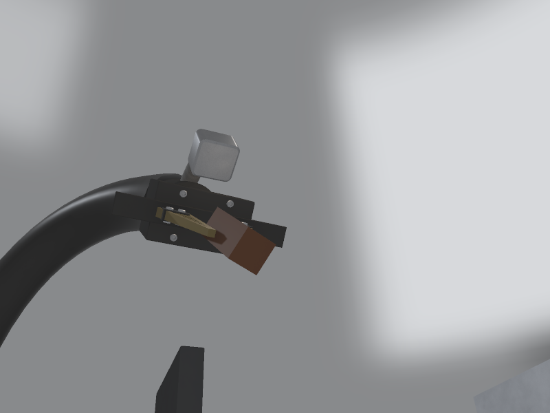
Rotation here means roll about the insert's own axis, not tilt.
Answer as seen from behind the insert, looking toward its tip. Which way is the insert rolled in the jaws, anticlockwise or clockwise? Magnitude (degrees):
Anticlockwise, 20°

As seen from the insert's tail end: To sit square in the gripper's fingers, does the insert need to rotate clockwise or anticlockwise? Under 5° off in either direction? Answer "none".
Clockwise

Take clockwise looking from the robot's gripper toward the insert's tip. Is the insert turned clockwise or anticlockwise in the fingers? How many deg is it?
Anticlockwise, 20°
